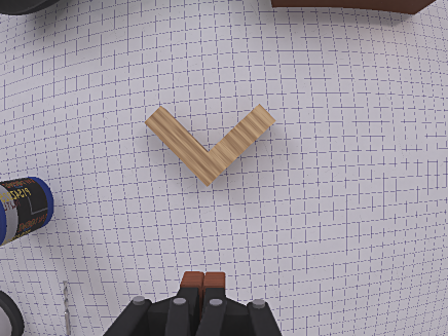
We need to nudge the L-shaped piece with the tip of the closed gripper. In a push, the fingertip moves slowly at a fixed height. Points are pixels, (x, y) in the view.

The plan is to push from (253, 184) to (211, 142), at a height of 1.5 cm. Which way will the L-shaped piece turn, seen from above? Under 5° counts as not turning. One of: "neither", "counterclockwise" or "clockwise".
neither
